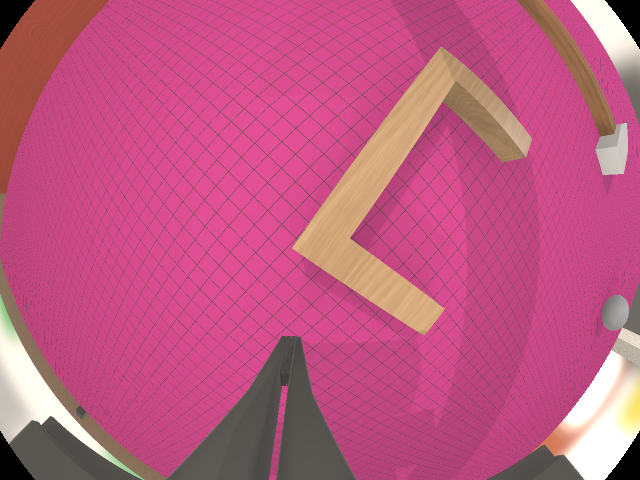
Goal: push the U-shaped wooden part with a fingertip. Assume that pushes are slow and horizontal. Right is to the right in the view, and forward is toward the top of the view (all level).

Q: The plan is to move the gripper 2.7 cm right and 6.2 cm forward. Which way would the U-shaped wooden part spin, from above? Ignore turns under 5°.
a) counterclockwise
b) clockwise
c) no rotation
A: b

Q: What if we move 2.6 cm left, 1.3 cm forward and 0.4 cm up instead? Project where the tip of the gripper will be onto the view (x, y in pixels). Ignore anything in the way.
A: (228, 318)
